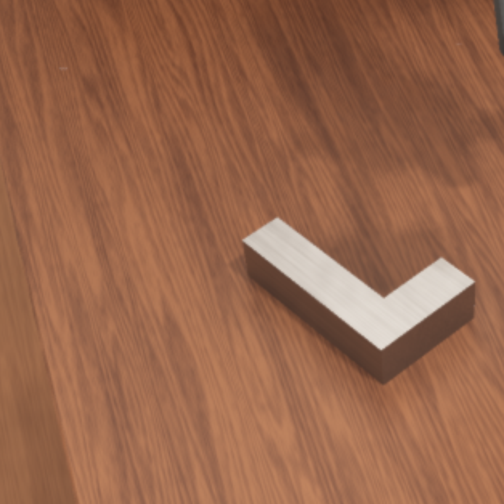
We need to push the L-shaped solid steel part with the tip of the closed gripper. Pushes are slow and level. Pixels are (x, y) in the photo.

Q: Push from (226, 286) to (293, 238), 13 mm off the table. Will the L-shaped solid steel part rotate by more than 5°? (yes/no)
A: yes
